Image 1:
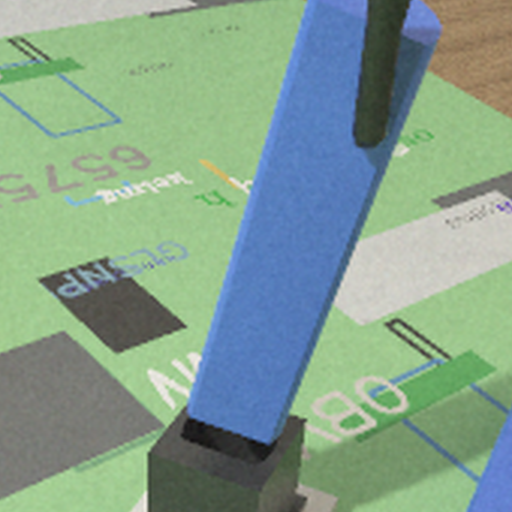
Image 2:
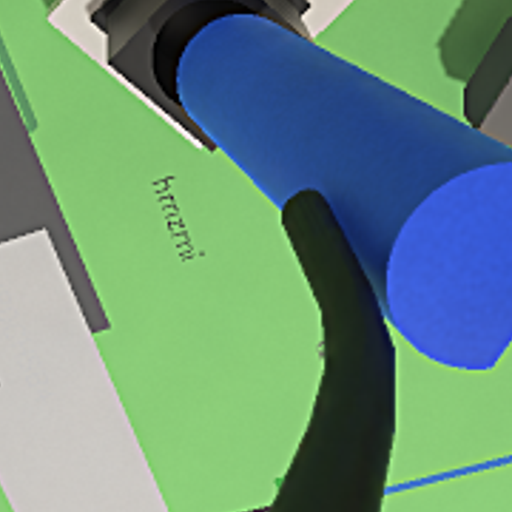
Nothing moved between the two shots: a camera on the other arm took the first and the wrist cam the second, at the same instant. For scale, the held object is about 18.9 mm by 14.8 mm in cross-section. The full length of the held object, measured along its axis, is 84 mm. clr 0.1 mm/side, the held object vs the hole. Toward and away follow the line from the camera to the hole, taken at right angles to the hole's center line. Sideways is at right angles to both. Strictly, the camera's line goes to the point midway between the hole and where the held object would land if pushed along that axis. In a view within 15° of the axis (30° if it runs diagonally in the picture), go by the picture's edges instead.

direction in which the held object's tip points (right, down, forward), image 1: [-0.34, 0.65, 0.68]
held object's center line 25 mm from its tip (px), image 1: [269, 317]
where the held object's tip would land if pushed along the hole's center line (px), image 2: [231, 57]
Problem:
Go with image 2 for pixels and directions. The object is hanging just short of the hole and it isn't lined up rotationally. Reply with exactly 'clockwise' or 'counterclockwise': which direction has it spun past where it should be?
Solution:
counterclockwise
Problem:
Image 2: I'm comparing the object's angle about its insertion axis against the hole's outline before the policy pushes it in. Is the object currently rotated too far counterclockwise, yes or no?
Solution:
Yes.
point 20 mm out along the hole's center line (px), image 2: [224, 101]
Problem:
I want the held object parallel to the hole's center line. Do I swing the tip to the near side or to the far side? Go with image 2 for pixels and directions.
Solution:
near side
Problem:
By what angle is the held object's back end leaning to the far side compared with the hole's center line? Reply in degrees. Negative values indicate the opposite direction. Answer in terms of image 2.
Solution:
-5
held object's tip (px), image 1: [236, 411]
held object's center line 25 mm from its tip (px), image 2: [286, 113]
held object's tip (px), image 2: [237, 76]
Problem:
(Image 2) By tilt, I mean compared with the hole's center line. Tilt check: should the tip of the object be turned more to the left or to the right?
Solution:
right
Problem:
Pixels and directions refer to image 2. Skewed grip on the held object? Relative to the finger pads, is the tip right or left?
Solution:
left
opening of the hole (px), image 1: [230, 435]
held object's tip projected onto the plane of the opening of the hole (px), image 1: [234, 445]
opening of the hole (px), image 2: [211, 56]
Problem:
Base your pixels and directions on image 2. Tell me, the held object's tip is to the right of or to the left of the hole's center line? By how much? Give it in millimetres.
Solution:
right, 3.0 mm
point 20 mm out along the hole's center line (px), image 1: [235, 357]
